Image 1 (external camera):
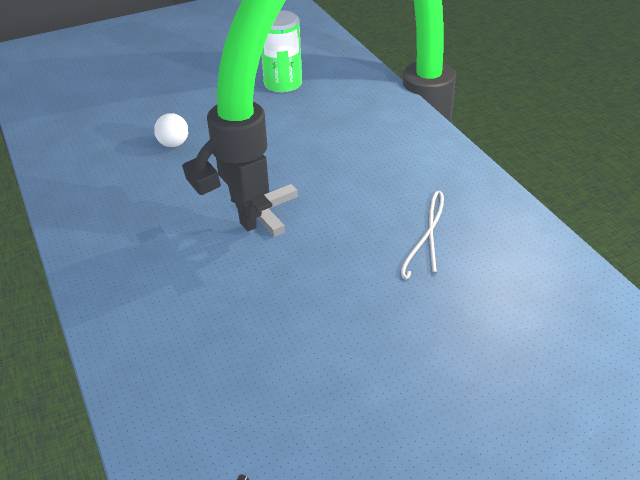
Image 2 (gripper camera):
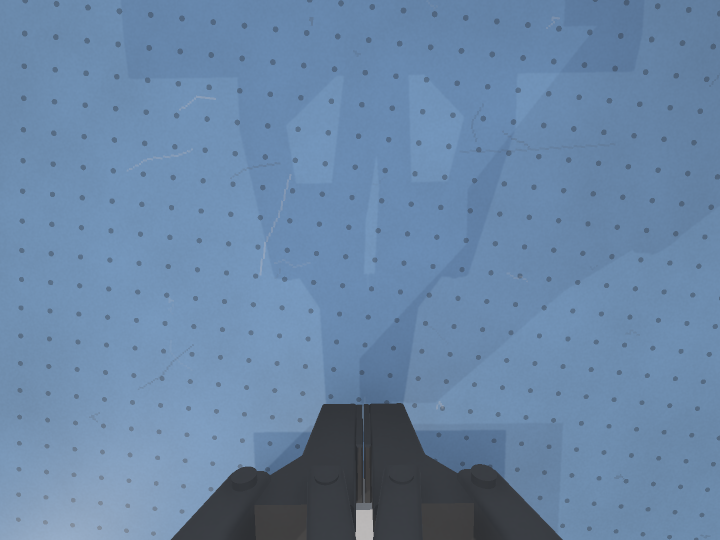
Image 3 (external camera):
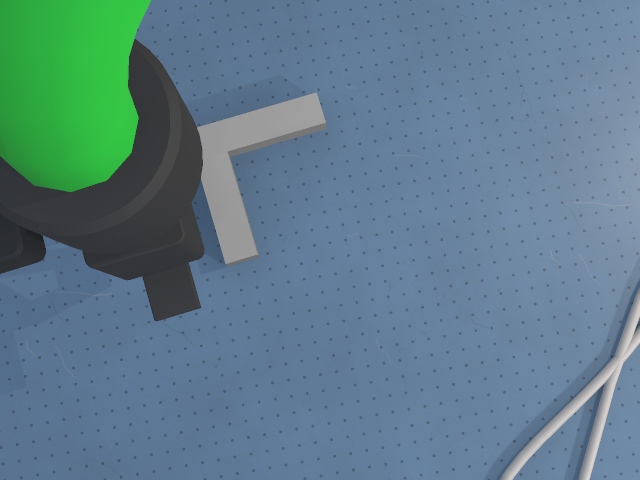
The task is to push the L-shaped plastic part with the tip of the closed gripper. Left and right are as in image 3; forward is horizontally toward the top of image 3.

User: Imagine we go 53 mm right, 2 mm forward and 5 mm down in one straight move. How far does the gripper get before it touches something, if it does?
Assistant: About 15 mm
